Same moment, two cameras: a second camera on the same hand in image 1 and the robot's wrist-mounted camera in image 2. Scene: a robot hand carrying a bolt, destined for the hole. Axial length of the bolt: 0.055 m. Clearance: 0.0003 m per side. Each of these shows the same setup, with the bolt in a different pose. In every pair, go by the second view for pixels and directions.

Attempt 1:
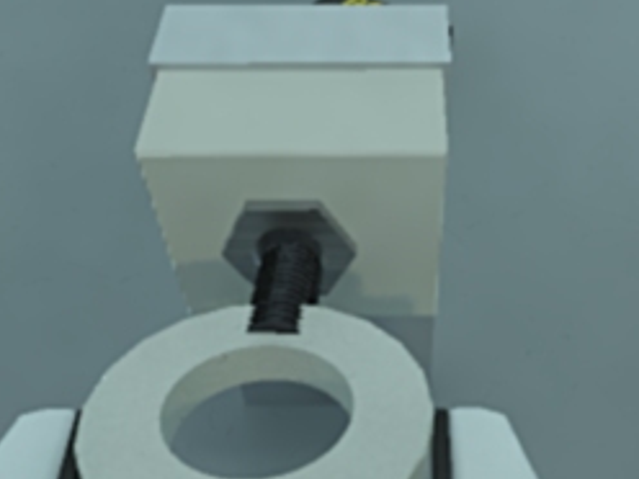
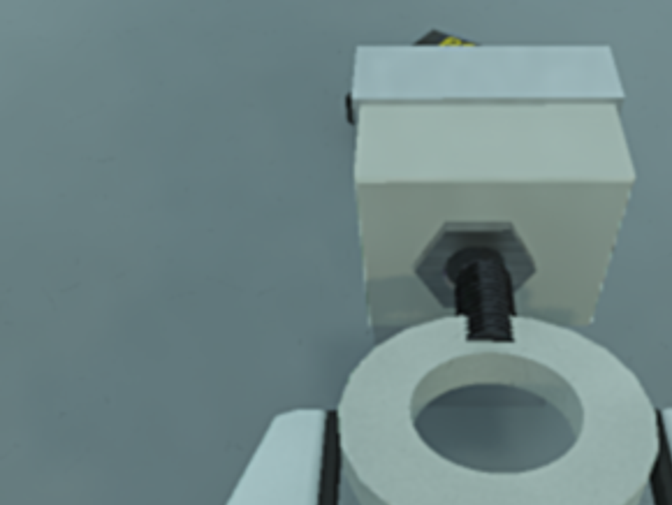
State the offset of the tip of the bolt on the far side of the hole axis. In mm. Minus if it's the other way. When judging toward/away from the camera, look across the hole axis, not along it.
-2
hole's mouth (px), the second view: [475, 271]

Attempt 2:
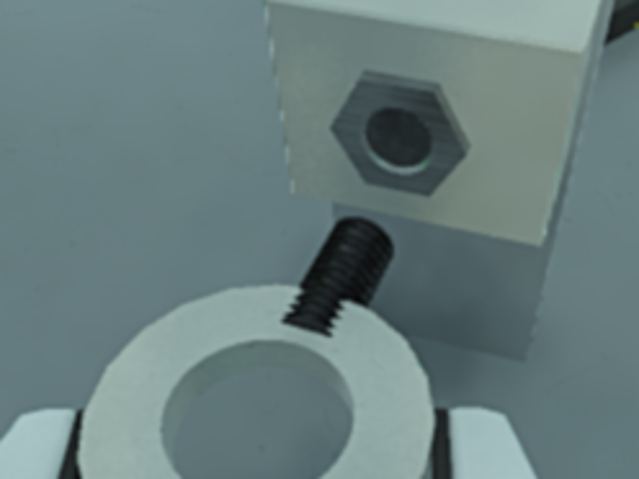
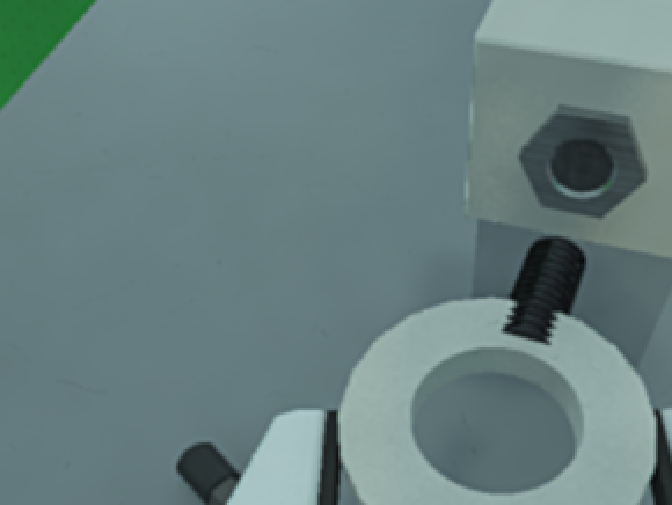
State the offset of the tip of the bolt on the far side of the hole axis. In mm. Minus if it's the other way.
+5
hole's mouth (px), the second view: [580, 168]

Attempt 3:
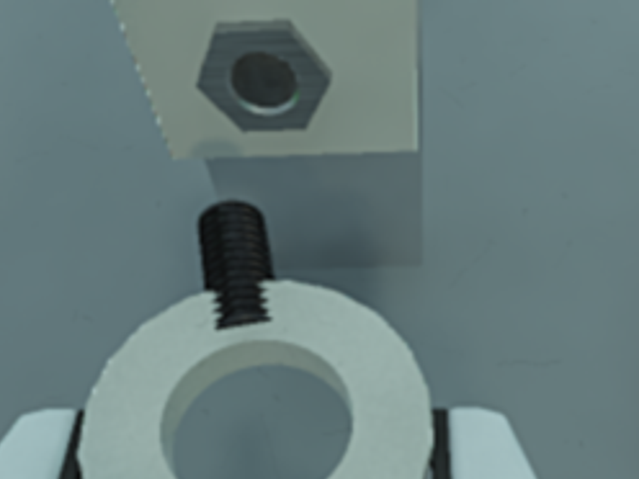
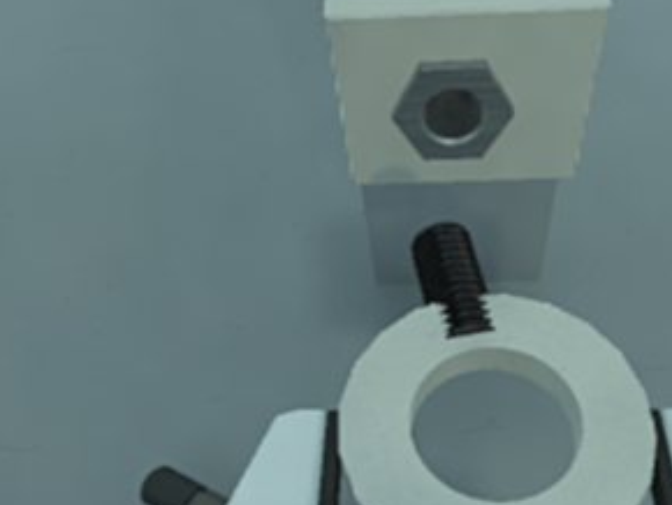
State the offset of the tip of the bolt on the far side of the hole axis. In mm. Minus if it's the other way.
+1
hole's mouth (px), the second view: [453, 117]

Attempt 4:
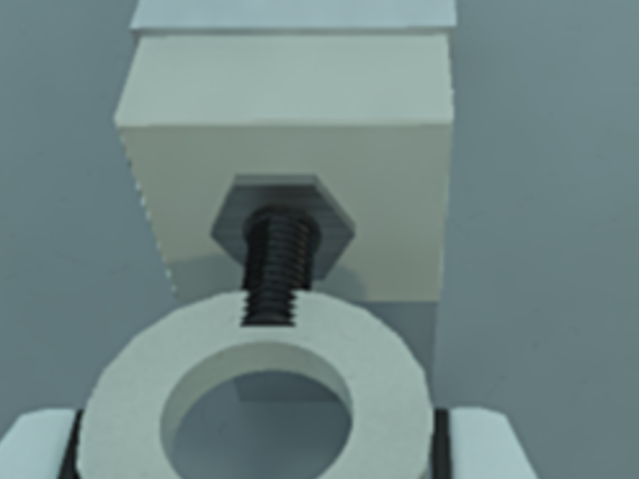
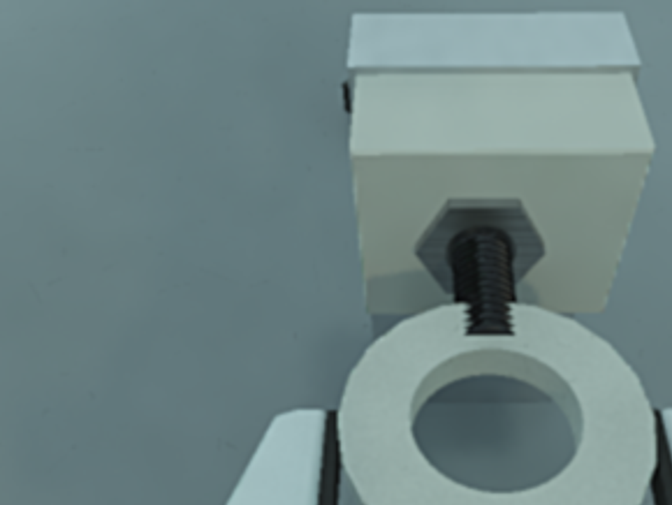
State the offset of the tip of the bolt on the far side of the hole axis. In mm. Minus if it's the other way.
0
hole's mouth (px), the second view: [480, 253]
